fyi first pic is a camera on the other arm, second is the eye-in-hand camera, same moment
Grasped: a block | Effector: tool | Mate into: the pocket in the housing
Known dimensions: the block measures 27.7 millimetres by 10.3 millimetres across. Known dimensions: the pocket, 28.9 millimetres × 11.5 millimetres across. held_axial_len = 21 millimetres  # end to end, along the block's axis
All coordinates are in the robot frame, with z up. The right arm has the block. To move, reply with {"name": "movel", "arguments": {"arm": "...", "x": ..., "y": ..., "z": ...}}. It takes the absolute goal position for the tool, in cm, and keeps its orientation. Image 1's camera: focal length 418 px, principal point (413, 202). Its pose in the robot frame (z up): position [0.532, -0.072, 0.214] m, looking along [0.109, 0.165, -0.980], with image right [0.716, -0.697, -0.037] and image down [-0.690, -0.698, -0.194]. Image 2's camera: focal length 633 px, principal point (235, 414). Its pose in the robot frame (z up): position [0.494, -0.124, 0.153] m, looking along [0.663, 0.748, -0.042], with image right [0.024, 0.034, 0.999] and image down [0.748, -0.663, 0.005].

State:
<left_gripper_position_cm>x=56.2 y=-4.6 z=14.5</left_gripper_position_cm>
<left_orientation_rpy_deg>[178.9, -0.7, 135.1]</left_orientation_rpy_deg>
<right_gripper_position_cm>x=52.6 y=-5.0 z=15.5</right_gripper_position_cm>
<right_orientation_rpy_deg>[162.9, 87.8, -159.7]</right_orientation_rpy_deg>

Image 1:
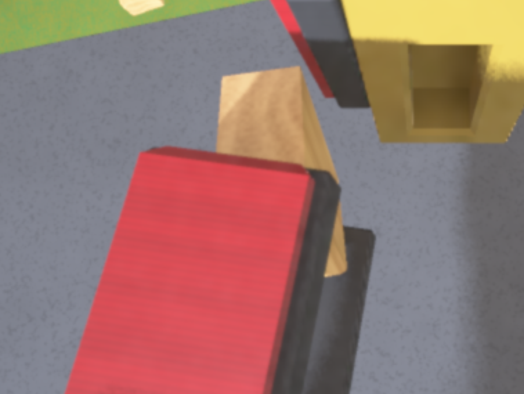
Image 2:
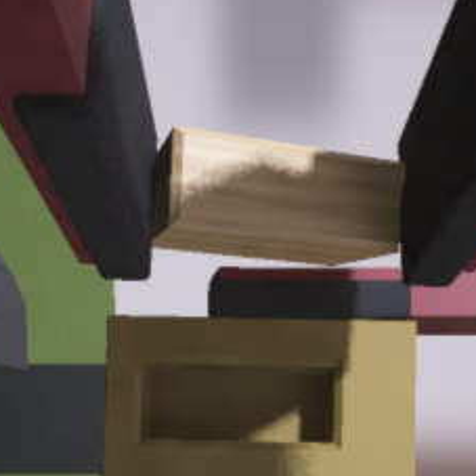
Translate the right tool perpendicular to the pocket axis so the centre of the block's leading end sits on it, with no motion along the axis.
{"name": "movel", "arguments": {"arm": "right", "x": 54.4, "y": -6.8, "z": 15.4}}
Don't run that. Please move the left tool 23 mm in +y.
{"name": "movel", "arguments": {"arm": "left", "x": 56.2, "y": -2.3, "z": 14.5}}
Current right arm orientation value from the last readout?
[162.9, 87.8, -159.7]
